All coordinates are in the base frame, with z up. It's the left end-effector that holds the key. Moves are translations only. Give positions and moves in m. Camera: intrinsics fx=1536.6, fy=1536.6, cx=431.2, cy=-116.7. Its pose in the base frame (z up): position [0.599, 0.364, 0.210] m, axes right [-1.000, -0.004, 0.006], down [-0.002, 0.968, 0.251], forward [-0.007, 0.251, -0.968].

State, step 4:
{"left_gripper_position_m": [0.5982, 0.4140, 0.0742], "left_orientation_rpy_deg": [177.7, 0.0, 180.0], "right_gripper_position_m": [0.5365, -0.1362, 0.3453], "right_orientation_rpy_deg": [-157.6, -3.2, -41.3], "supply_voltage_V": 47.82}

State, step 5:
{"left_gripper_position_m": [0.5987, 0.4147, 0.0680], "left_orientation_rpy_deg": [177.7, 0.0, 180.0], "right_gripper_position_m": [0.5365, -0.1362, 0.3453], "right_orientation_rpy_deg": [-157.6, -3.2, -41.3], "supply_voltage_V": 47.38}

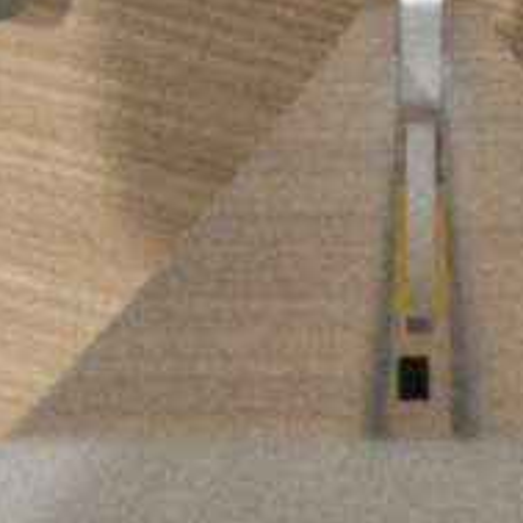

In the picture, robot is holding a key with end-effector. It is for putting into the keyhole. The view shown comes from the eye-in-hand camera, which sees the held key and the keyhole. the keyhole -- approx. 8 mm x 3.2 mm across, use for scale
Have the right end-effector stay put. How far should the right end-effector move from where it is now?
[0.0000, 0.0000, 0.0000]
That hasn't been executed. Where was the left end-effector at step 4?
[0.5982, 0.4140, 0.0742]
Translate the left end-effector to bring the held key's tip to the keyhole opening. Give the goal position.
[0.5993, 0.4205, 0.0676]
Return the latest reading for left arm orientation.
[177.7, 0.0, 180.0]
